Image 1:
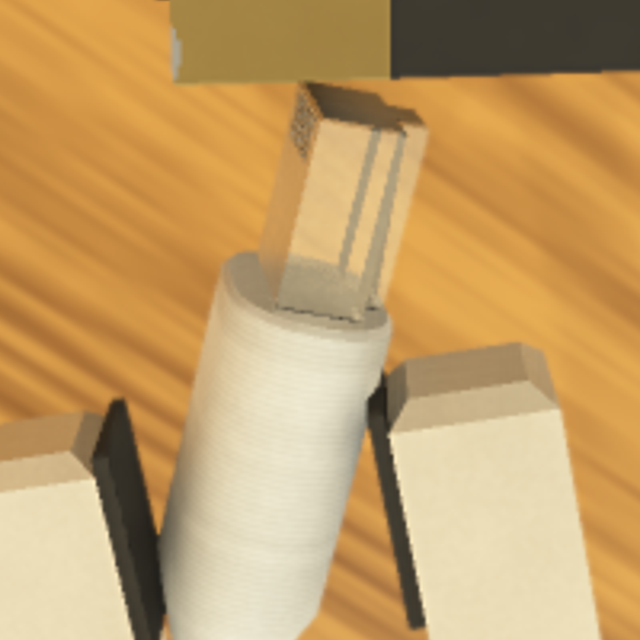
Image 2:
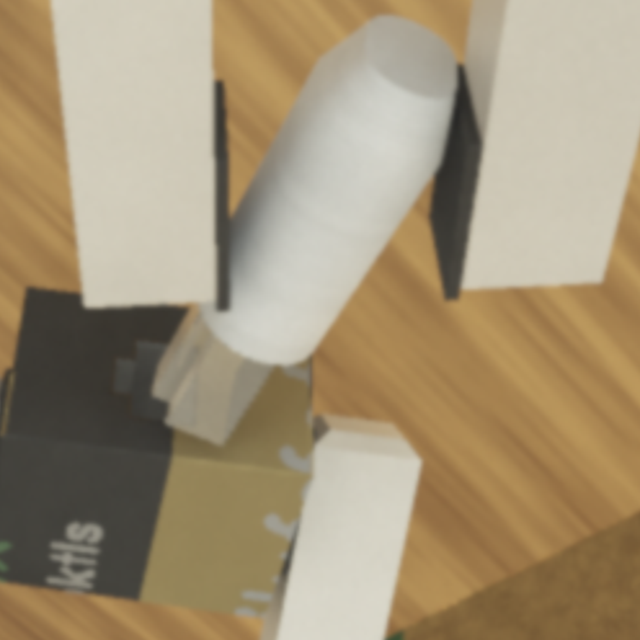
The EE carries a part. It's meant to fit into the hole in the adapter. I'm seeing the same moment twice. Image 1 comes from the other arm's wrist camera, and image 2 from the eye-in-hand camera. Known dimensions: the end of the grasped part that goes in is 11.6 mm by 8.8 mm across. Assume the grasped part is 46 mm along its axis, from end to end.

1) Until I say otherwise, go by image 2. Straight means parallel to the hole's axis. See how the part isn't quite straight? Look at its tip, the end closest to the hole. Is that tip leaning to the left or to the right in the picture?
Left
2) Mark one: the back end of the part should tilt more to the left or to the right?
left
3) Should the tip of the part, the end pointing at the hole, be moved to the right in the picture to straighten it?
Yes
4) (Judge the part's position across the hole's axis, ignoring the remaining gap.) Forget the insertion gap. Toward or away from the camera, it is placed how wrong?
Too much toward the camera
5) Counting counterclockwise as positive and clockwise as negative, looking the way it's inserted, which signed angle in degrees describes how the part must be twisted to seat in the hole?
6°
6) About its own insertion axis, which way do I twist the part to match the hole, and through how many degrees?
Counterclockwise, through 6 degrees.
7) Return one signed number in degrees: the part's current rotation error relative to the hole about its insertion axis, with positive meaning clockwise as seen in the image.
6
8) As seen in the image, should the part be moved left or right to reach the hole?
Left
